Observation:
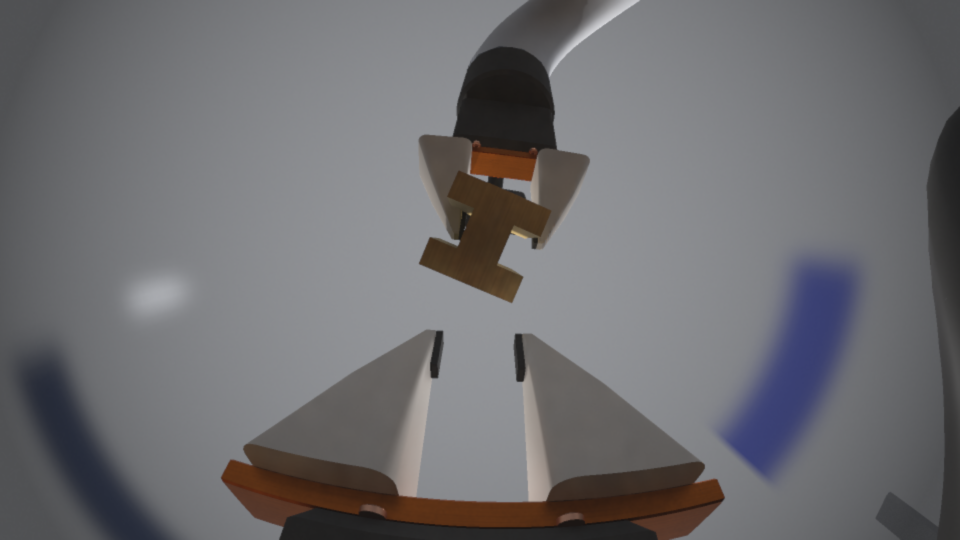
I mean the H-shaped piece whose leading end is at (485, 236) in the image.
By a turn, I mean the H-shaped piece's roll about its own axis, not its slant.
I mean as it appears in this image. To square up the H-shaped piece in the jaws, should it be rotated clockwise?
No
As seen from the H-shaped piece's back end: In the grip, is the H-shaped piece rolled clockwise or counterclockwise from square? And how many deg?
Counterclockwise, 16.6 degrees
